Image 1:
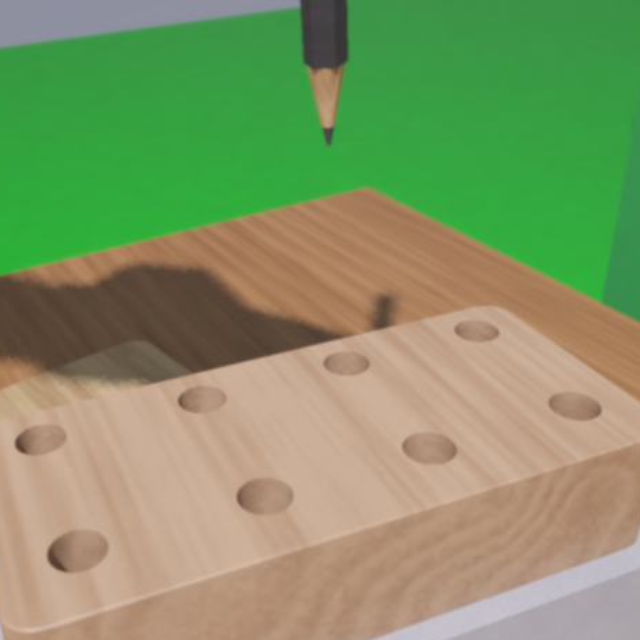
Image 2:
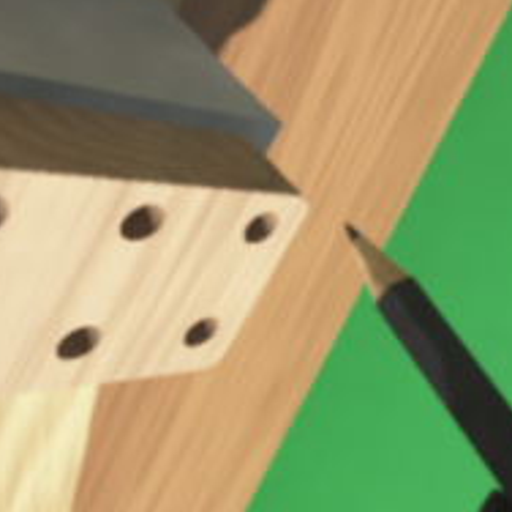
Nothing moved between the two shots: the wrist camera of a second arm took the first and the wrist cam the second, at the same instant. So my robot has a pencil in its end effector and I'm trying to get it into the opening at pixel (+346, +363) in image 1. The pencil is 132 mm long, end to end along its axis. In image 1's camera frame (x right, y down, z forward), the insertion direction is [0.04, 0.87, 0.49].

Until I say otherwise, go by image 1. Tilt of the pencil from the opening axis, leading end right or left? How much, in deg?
Right, 2°
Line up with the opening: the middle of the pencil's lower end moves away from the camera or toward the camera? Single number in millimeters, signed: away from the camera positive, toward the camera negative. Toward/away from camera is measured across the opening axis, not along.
-31
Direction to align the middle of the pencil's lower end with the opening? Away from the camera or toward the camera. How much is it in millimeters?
Toward, 31 mm
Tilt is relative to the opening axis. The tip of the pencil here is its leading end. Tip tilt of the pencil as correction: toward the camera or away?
As correction, the tip should be tilted 6° toward the camera.
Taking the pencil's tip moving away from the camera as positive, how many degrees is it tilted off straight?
6°
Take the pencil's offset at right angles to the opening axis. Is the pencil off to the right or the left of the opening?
It's off to the left.
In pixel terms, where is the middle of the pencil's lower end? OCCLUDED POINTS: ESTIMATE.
(328, 145)
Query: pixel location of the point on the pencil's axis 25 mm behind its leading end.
(324, 34)
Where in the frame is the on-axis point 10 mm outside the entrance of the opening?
(347, 323)
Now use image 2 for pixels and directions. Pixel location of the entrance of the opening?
(143, 222)
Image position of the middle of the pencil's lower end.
(346, 224)
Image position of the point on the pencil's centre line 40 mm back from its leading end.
(463, 386)
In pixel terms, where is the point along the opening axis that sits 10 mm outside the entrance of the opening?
(164, 251)
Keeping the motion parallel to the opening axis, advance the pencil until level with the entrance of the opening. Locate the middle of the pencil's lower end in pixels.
(241, 114)
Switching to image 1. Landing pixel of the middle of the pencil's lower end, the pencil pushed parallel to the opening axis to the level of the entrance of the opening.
(327, 298)
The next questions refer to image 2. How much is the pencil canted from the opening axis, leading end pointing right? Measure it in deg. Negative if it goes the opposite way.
+6
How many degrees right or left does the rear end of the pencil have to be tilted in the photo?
6° right.
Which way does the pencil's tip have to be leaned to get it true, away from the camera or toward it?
Toward
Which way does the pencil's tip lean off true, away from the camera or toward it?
Away
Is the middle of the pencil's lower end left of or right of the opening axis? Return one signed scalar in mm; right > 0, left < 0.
+30
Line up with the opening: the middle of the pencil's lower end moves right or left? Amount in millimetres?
Left, 30 mm
